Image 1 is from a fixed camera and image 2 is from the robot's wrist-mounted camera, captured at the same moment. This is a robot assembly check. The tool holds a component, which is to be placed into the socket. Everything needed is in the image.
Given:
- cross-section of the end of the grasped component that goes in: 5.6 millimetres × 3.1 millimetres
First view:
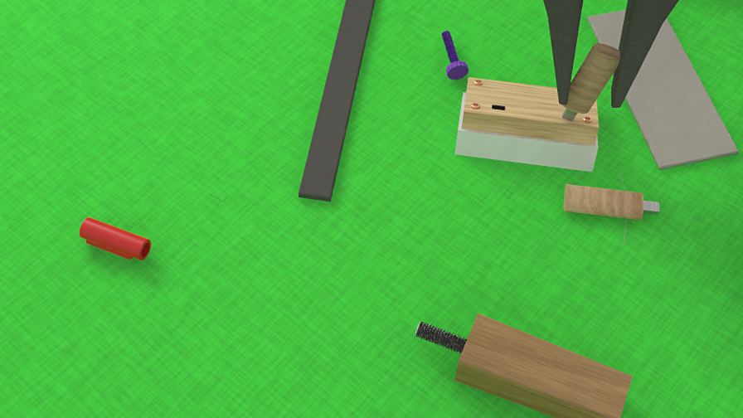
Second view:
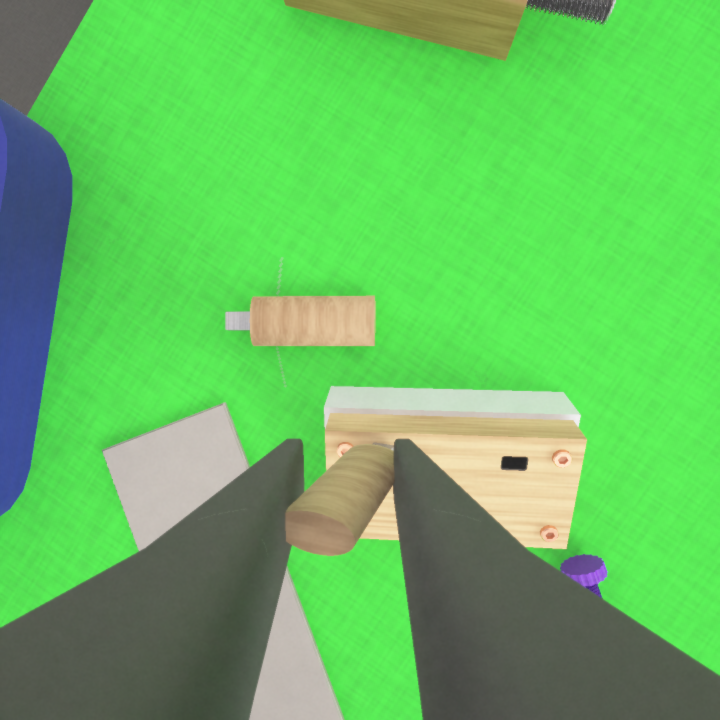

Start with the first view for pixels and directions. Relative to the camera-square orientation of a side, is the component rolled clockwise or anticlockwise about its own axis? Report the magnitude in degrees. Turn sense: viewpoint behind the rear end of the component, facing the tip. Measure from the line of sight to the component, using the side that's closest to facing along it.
Can't tell exactly from this view: somewhere between 11° anticlockwise and 52° anticlockwise. A closer look or another angle would help.
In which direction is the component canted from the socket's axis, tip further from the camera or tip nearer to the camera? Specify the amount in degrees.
11° further
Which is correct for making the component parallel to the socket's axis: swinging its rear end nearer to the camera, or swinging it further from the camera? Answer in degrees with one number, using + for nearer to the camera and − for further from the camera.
-11
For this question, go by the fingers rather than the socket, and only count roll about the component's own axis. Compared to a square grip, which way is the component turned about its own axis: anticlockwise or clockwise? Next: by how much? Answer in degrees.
3° clockwise
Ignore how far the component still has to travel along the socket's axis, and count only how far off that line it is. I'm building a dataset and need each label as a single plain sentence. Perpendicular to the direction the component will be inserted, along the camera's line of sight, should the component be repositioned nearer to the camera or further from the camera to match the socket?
It should be repositioned further from the camera.
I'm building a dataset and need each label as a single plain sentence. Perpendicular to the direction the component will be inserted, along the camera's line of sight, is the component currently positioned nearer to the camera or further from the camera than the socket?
It is positioned nearer to the camera.
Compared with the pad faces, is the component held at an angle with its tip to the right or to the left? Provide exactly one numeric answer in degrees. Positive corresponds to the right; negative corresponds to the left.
-18
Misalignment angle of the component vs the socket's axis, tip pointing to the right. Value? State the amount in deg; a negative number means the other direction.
-15
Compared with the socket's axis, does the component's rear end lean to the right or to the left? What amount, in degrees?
15° right
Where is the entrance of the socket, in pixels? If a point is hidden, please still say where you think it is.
(498,107)
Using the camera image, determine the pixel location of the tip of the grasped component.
(567,117)
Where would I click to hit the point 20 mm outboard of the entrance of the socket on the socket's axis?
(504,72)
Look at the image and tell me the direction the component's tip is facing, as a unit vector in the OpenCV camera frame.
[-0.25, 0.60, 0.76]
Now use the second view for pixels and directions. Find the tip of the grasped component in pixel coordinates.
(383,449)
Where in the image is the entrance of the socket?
(514,463)
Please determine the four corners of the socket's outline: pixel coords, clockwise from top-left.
(502,456), (527,457), (525,470), (501,469)
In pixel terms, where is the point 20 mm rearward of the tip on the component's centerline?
(359,477)
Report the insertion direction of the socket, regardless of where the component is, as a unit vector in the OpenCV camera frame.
[0.09, -0.36, 0.93]
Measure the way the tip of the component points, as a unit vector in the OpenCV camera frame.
[0.32, -0.15, 0.93]
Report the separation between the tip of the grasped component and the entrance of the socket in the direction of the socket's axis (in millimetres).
1
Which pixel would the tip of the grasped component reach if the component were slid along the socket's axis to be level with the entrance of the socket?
(383,447)
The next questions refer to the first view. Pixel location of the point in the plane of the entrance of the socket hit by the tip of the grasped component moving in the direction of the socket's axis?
(566,119)
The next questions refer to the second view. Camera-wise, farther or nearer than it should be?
Nearer
